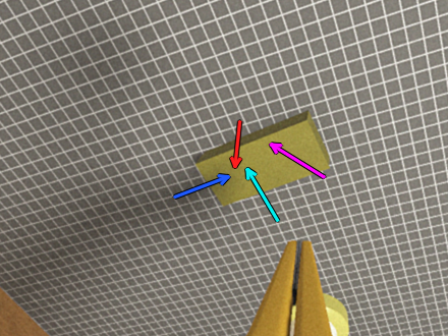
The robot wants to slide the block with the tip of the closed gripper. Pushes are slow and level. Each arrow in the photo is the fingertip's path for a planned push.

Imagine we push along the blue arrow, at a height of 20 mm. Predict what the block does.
It slides along with almost no turn.
